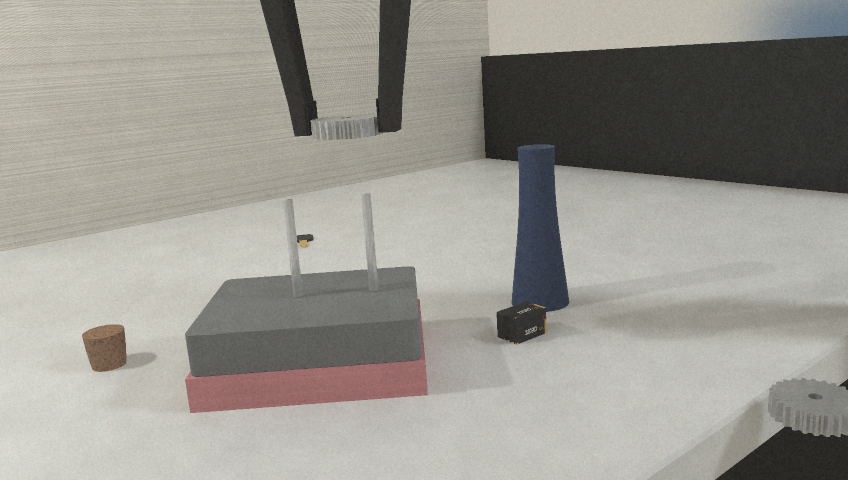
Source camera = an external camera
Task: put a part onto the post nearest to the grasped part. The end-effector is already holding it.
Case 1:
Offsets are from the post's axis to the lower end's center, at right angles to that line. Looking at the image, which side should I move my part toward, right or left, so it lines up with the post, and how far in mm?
Right, 7.2 mm
